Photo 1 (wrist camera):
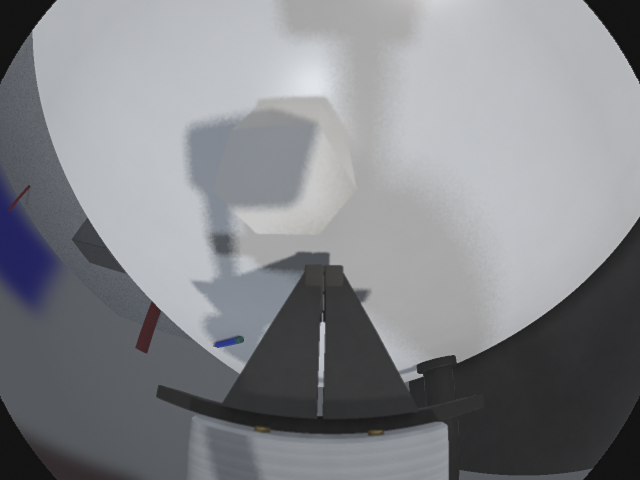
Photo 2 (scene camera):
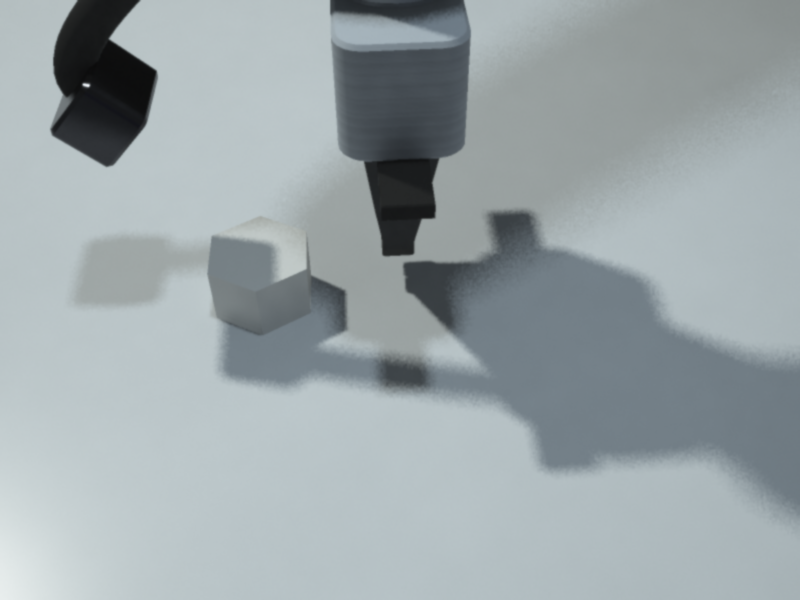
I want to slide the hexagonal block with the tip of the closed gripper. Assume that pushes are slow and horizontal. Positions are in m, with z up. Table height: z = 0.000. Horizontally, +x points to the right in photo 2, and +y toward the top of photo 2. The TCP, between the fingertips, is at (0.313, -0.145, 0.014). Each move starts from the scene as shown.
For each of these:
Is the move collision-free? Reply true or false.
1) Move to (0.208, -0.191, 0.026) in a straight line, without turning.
false
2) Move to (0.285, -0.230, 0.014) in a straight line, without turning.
true
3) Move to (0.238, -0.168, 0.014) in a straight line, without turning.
false
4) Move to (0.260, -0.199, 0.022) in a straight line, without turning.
false
